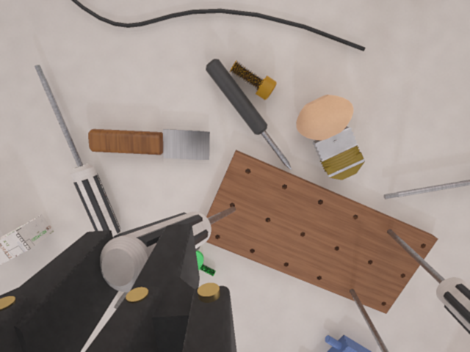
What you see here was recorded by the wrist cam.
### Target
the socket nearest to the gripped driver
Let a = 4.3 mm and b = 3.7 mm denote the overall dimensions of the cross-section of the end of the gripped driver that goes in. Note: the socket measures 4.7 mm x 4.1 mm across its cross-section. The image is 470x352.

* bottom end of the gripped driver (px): (233, 209)
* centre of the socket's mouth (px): (232, 205)
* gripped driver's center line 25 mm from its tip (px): (224, 213)
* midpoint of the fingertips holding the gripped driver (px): (144, 255)
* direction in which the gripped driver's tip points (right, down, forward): [0.24, -0.02, 0.97]
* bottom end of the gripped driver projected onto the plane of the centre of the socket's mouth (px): (234, 203)
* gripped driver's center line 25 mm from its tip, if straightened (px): (232, 222)
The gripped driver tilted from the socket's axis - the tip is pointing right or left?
right
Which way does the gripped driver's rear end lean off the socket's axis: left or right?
left
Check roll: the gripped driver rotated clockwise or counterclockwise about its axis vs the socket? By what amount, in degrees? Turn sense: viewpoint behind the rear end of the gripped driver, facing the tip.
Can't tell exactly from this view: somewhere between 25° clockwise and 22° counterclockwise. A closer look or another angle would help.
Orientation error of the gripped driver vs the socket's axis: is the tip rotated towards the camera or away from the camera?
away
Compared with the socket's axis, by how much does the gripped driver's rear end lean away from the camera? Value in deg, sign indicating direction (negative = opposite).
-14
